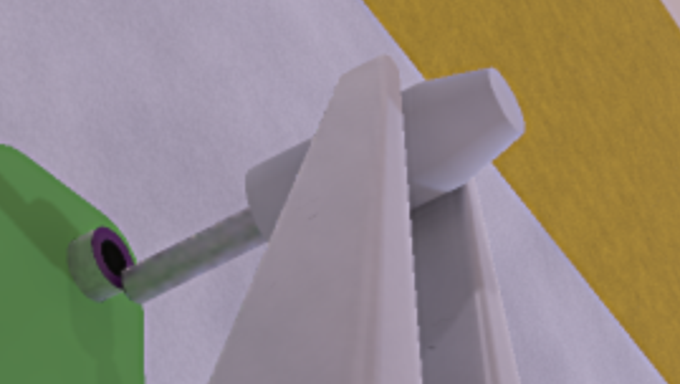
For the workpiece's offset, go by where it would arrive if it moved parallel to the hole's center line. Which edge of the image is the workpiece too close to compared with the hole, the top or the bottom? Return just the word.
bottom

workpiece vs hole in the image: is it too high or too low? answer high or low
low

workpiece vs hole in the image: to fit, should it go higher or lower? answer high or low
high

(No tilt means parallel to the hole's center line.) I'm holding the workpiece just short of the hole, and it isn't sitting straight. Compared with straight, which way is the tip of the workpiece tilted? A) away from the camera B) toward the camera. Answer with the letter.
B

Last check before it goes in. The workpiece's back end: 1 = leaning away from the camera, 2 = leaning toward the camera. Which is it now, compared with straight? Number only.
1

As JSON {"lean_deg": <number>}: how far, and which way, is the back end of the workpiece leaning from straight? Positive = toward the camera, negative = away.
{"lean_deg": -3}
